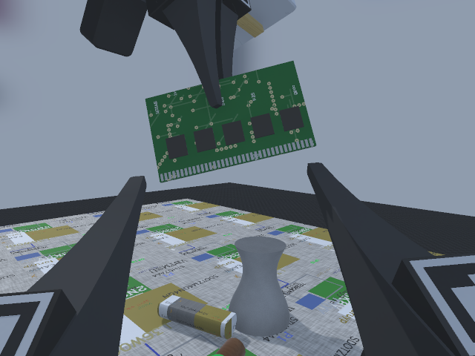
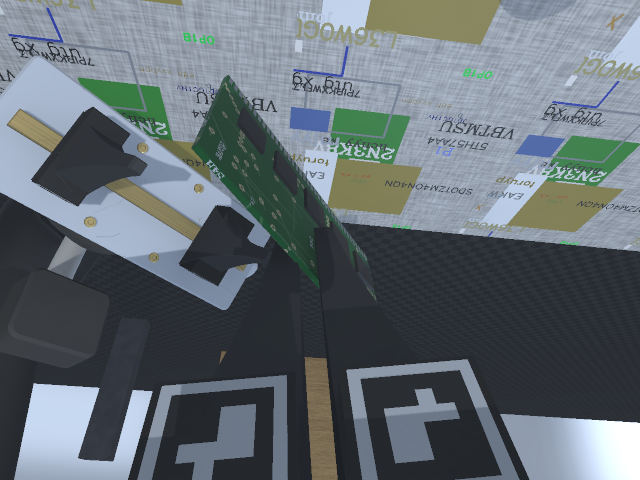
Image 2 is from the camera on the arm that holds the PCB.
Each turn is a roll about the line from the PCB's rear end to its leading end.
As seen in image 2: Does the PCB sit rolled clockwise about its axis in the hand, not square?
No

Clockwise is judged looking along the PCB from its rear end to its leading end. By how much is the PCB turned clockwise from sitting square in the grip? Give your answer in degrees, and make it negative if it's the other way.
-30

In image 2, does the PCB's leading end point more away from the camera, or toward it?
Away

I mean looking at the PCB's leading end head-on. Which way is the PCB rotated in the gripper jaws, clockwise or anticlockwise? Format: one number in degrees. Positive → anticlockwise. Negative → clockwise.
-30
